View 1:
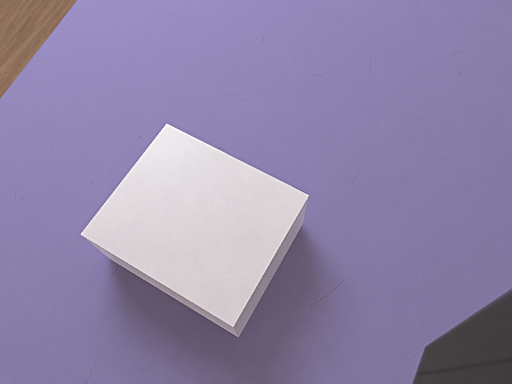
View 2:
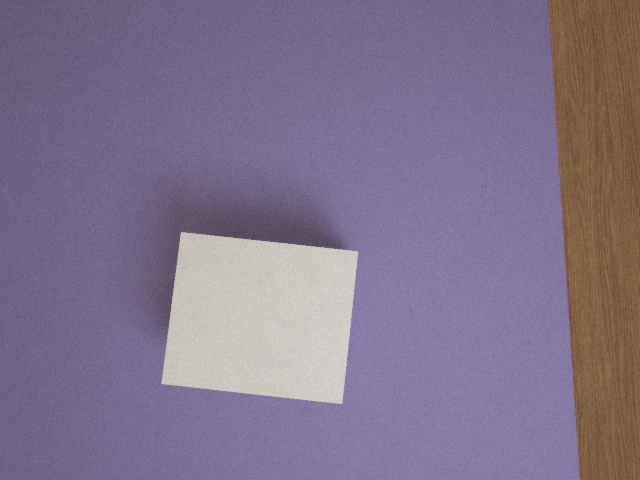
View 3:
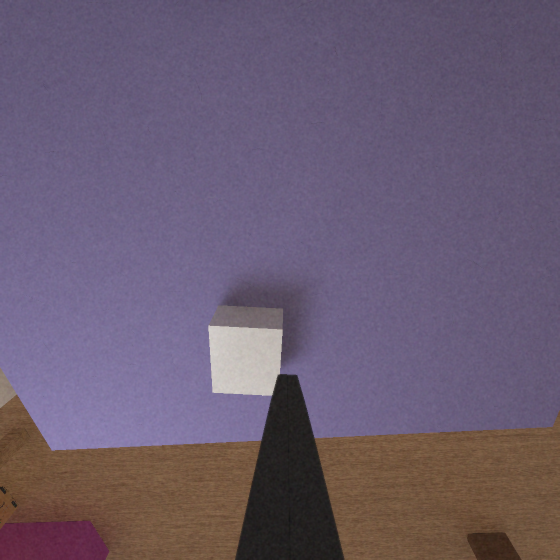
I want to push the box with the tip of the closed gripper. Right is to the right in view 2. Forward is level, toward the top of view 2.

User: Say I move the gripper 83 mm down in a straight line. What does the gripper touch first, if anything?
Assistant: Nothing
